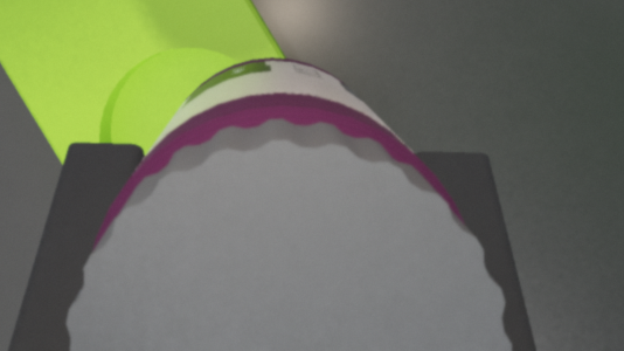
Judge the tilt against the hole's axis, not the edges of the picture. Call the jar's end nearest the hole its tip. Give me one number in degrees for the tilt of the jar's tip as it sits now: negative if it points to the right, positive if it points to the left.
+3°
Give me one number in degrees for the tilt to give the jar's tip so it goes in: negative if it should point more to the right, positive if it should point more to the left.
-3°
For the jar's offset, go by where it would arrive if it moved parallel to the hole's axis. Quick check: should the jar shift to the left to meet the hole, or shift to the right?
It should shift to the left.
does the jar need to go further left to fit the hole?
yes
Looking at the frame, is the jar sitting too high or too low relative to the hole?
Too high
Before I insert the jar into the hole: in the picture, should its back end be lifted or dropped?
Lifted
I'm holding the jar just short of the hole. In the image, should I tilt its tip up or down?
Down
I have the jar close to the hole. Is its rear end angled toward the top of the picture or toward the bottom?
Bottom
